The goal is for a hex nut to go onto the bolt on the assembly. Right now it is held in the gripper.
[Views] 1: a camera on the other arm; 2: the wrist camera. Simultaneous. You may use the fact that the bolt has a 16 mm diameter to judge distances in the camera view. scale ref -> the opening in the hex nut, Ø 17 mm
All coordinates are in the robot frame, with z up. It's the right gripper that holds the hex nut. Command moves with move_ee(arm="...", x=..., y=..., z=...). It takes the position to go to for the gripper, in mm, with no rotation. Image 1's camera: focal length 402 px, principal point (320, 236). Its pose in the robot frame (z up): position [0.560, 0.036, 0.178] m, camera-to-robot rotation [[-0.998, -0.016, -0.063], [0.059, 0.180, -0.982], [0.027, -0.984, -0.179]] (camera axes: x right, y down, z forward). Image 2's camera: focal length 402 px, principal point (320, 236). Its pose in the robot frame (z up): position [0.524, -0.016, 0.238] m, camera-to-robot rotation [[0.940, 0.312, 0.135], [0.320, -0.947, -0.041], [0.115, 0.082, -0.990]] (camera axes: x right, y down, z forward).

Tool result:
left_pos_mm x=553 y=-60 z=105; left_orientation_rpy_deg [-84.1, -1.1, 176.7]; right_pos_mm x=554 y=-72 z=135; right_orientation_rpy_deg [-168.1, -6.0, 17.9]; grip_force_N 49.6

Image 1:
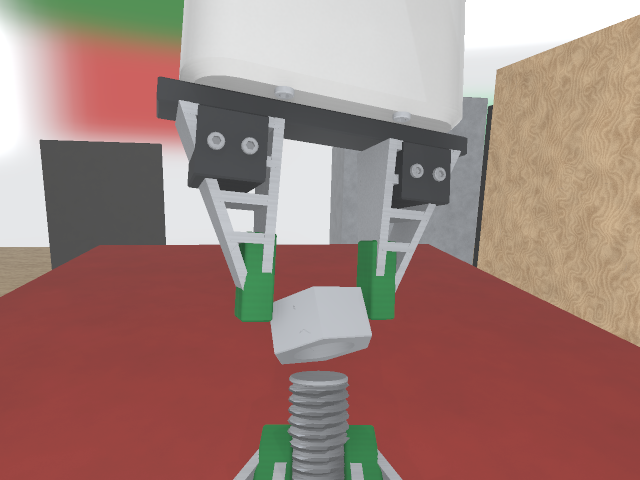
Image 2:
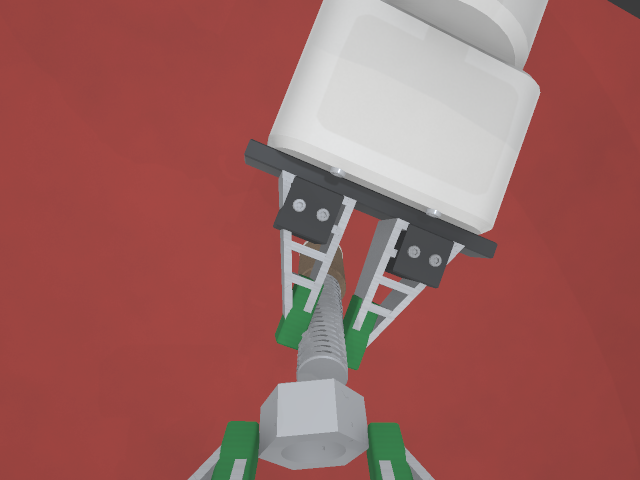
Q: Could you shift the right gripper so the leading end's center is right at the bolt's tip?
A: move_ee(arm="right", x=556, y=-66, z=131)

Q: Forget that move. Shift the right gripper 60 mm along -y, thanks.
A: move_ee(arm="right", x=554, y=-132, z=135)
